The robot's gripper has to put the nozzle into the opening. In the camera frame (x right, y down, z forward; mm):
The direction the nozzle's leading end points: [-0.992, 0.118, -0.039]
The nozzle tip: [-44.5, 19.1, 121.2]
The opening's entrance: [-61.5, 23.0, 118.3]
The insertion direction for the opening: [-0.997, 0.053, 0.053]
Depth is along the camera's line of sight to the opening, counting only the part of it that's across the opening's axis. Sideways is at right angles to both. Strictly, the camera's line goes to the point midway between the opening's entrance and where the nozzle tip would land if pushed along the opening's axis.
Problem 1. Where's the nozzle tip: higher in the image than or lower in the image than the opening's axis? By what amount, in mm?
higher, 3.6 mm
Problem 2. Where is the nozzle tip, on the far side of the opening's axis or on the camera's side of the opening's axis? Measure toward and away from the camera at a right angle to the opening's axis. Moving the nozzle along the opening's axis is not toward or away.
far side
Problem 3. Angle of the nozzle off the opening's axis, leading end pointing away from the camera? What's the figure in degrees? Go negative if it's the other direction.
-5
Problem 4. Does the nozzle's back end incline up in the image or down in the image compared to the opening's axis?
up
